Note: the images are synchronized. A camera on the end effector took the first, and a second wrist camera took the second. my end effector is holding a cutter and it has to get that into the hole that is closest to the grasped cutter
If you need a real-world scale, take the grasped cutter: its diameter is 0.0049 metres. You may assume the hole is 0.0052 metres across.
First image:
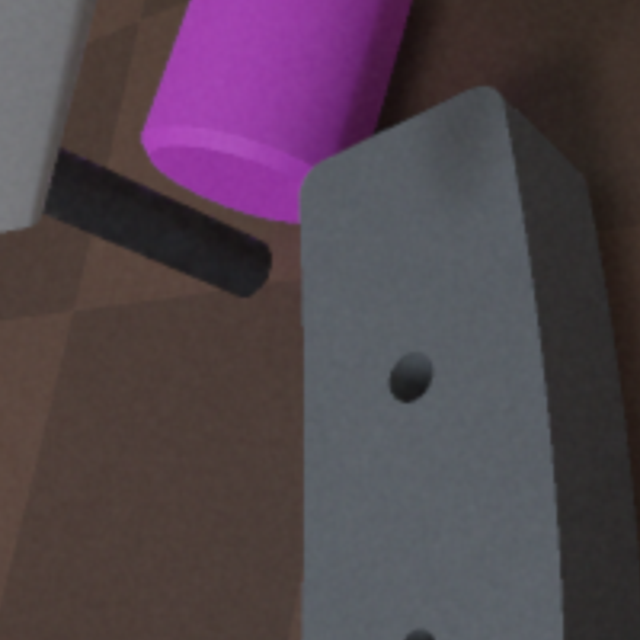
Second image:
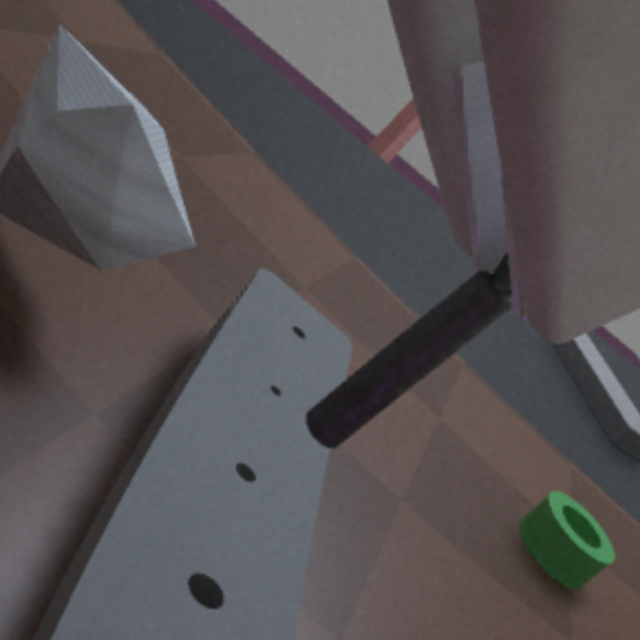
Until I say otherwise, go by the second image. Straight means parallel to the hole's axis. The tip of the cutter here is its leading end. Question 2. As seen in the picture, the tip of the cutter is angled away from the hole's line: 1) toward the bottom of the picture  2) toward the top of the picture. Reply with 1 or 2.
2
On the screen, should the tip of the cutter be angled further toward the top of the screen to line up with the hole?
No
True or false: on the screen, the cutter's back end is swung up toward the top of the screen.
False
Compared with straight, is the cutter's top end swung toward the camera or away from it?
The top end is swung away from the camera.
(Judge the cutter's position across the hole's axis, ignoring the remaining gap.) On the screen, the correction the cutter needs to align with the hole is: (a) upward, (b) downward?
(b) downward
